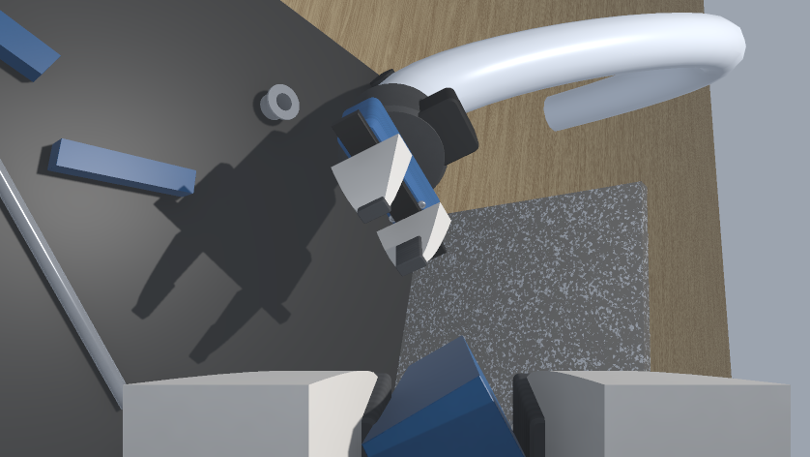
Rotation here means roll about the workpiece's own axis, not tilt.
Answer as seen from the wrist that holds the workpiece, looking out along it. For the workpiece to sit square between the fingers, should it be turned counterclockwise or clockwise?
Clockwise
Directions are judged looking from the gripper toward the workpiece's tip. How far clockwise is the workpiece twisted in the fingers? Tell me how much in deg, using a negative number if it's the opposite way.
-29
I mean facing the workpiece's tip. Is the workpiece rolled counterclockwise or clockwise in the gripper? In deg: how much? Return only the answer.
29° clockwise
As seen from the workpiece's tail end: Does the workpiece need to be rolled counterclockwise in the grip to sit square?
No
